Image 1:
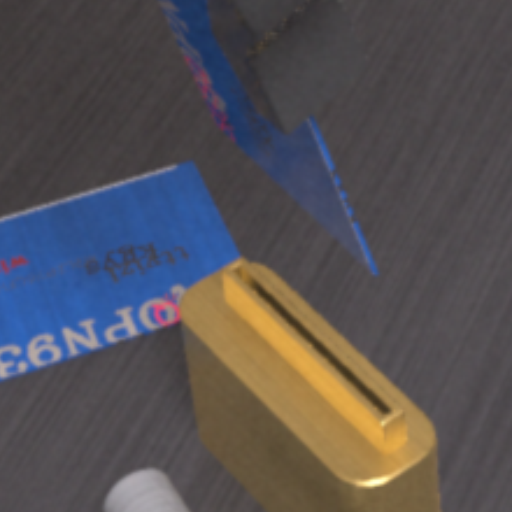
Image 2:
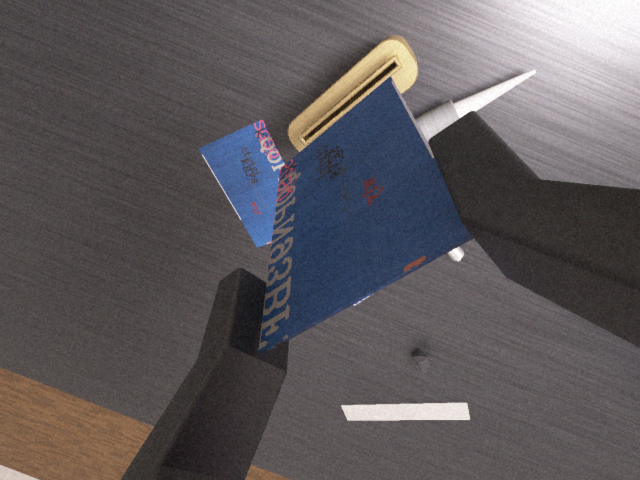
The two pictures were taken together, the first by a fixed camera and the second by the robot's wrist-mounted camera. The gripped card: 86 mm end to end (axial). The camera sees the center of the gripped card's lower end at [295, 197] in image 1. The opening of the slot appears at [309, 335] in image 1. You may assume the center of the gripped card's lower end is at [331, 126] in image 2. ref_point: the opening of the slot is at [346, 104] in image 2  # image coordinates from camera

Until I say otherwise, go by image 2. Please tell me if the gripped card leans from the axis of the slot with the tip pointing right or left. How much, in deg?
left, 12 deg
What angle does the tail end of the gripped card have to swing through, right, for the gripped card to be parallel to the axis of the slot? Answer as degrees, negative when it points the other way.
-12
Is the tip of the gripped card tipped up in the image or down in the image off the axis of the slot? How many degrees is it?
up, 9 deg
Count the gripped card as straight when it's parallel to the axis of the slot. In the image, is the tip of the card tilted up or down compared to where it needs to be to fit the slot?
up
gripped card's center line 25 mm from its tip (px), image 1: [263, 126]
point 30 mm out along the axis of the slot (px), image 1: [298, 234]
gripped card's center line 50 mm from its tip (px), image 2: [340, 201]
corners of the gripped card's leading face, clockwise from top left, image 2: [282, 165], [387, 78], [388, 80], [284, 167]
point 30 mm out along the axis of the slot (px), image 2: [336, 120]
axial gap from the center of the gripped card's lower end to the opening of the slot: 40.3 mm
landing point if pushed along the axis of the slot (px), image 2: [346, 104]
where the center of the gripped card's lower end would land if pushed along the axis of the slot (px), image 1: [310, 335]
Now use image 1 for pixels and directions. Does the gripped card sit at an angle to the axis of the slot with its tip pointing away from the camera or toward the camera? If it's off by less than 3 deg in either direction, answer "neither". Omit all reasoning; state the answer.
away
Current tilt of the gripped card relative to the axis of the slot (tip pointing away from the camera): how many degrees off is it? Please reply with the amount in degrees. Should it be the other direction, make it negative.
11
